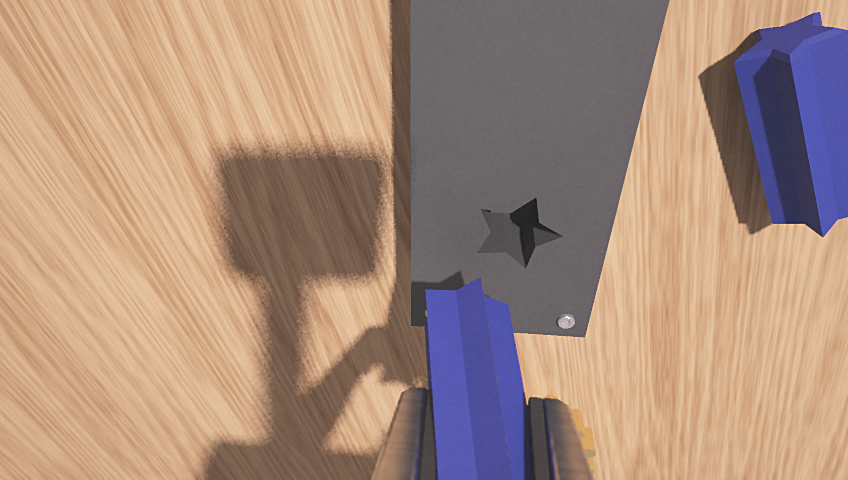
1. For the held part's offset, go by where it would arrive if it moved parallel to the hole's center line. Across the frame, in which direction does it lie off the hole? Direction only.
left
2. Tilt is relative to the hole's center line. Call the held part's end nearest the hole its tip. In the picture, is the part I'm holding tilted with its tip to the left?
Yes
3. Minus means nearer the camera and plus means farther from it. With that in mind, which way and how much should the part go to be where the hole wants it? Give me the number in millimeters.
-9.2 mm
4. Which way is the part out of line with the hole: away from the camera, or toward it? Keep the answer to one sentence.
It is out of line away from the camera.
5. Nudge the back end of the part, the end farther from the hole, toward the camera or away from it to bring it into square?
Toward the camera
